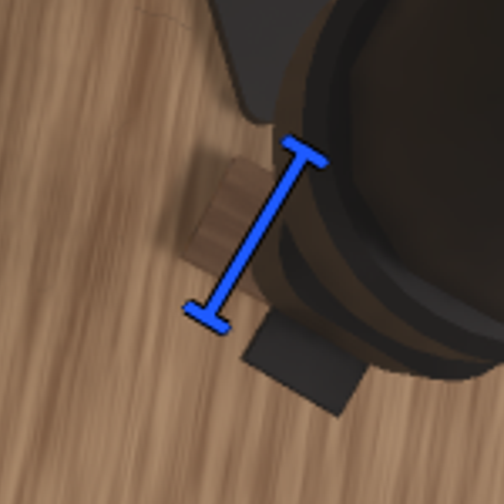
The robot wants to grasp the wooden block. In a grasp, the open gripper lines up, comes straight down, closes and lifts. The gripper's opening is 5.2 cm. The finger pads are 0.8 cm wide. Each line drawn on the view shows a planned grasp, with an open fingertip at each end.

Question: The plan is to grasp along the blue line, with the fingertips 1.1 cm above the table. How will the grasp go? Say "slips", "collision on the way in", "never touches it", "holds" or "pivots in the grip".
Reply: holds
